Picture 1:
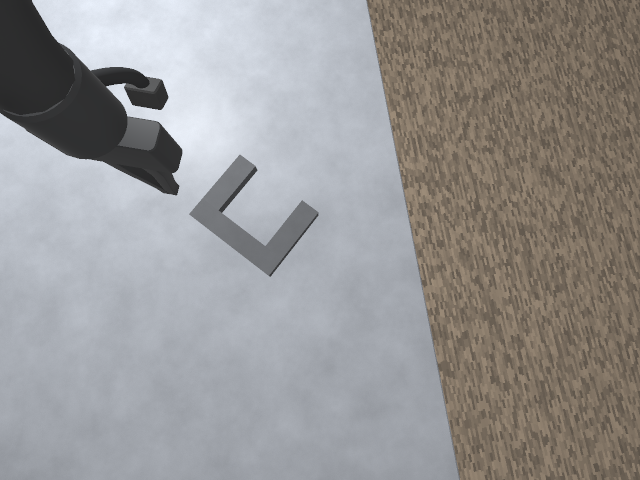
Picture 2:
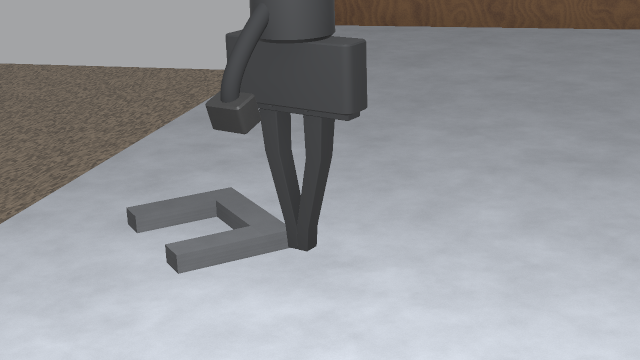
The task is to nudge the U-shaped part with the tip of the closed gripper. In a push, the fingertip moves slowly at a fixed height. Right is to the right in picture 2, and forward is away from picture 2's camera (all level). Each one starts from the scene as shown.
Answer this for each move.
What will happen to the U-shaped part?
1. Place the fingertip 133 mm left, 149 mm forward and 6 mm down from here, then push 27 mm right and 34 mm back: It slides along with almost no turn.
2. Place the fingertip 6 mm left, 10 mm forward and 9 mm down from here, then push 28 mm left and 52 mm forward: It slides, and turns counterclockwise by about 10° (seen from above).
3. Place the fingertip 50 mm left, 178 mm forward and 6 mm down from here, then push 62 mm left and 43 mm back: It slides, and turns counterclockwise by about 25° (seen from above).
